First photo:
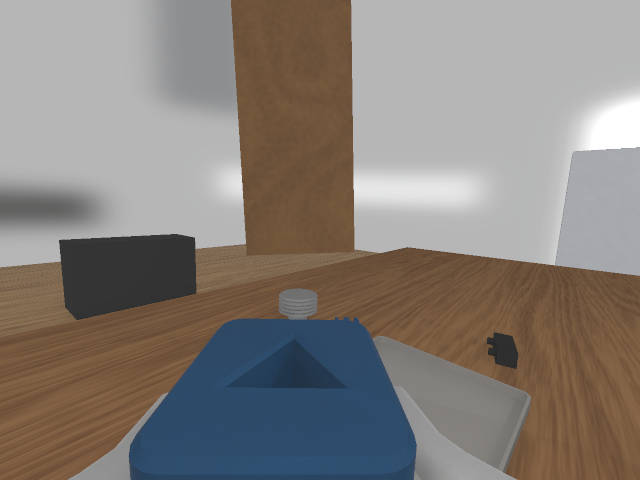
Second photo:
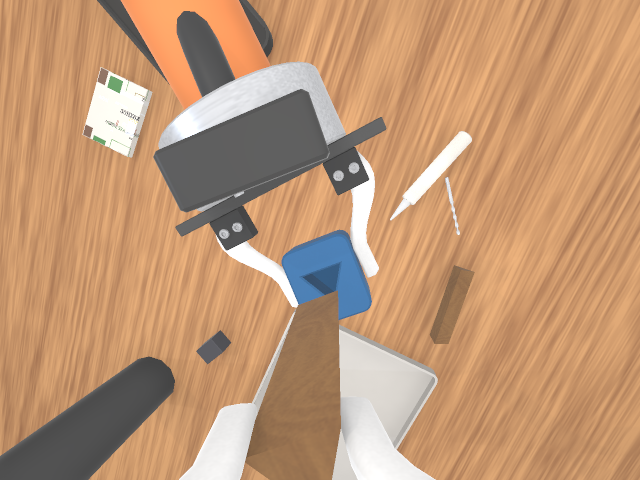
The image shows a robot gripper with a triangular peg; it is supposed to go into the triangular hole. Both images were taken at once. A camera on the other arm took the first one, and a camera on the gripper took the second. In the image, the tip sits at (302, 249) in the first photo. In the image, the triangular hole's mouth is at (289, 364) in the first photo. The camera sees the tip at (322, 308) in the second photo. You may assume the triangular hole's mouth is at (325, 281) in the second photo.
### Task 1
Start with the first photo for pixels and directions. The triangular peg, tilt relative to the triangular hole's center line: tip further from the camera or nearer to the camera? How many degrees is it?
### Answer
Nearer, 1°
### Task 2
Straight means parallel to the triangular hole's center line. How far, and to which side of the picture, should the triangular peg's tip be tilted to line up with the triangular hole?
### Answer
3° to the left
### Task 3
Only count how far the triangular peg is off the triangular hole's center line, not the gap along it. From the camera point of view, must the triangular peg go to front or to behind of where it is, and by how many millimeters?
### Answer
To front, 6.3 mm
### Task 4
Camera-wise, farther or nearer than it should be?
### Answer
Farther
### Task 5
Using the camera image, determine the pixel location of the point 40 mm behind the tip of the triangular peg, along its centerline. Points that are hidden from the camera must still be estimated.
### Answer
(293, 28)
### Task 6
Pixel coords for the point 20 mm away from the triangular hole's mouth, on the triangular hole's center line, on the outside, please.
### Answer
(291, 257)
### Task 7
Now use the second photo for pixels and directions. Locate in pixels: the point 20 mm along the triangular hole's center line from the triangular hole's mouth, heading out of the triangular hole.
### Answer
(320, 294)
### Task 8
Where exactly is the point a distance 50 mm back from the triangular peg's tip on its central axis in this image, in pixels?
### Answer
(313, 377)
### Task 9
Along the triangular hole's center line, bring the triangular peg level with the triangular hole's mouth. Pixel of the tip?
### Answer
(326, 293)
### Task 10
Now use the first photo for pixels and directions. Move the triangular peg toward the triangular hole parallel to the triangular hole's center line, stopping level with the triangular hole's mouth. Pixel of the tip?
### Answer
(300, 347)
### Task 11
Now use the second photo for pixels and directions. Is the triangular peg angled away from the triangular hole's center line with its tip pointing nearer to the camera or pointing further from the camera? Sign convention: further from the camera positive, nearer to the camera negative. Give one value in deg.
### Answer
1
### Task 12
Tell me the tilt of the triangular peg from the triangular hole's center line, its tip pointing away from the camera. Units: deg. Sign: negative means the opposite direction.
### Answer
1
